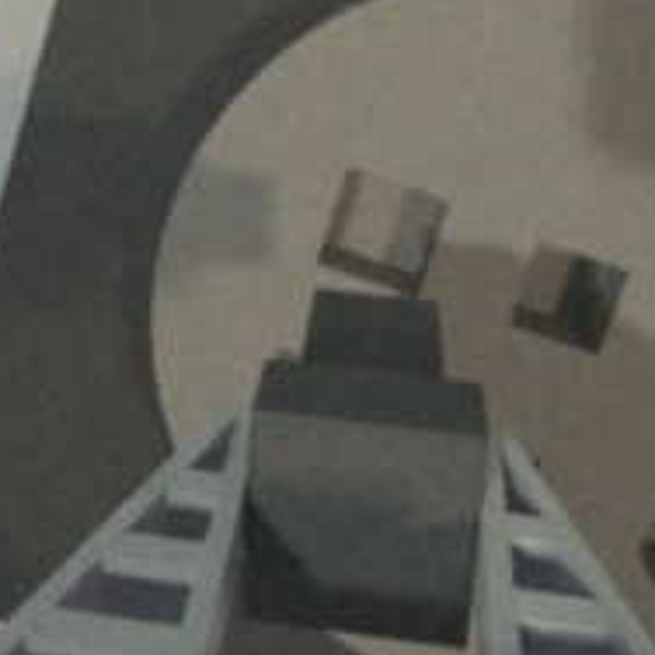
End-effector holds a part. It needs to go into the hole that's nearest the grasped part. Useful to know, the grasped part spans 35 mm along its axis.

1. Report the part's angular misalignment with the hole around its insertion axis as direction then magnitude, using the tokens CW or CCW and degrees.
CCW 13

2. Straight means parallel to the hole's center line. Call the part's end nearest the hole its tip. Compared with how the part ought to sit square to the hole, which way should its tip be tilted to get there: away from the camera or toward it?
Away from the camera

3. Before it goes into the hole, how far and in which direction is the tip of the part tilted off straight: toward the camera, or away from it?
2° toward the camera

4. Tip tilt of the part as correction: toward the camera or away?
As correction, the tip should be tilted 2° away from the camera.
